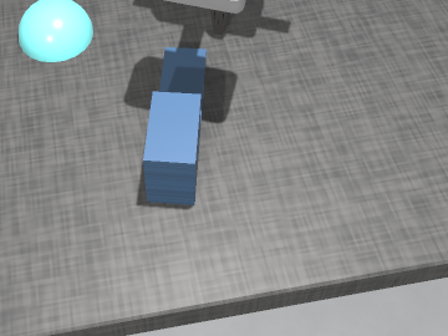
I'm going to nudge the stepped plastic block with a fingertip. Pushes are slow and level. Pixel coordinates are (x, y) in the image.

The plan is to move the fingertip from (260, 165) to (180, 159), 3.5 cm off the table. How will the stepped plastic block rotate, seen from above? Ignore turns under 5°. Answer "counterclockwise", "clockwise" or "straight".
clockwise
